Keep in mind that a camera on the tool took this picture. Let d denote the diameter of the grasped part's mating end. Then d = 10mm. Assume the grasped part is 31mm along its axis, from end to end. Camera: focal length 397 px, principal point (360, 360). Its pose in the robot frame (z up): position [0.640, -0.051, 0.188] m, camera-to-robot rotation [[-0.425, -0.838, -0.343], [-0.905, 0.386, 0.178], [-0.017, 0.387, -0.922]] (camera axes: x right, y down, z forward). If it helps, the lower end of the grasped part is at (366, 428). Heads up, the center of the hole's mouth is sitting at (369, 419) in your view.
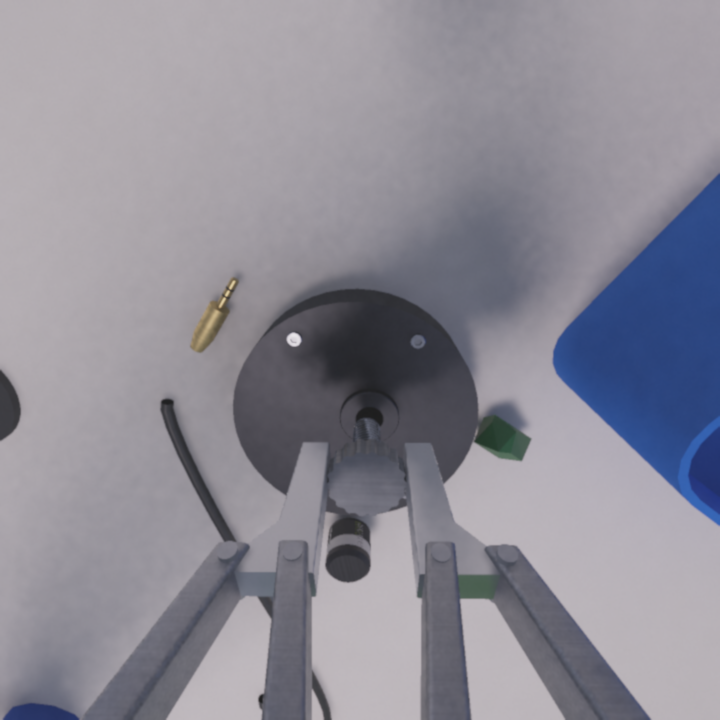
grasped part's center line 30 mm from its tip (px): (366, 483)
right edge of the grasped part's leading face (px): (379, 428)
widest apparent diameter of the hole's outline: 28 px
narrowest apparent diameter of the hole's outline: 24 px
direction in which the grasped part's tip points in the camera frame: [0.02, -0.39, 0.92]
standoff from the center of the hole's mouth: 11.6 mm
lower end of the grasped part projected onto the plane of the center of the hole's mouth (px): (366, 412)
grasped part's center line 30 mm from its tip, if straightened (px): (366, 483)
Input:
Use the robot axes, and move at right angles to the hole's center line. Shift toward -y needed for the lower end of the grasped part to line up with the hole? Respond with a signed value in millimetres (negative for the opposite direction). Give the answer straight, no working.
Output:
-0.2
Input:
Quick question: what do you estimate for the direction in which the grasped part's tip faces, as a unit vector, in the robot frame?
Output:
[0.00, 0.00, -1.00]
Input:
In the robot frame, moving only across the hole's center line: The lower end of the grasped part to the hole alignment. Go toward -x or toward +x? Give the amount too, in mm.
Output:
-x, 3.1 mm
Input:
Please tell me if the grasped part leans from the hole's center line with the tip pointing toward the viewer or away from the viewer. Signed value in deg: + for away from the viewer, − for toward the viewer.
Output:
0
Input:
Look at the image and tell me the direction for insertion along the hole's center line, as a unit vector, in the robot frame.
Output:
[0.00, 0.00, -1.00]
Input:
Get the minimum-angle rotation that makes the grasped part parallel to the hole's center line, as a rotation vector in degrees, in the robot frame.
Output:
[0, 0, 0]
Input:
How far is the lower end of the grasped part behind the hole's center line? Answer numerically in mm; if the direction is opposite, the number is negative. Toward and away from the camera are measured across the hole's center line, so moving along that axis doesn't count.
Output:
-2.9
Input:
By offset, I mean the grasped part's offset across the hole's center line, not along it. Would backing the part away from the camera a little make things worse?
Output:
No
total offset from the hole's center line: 3.1 mm
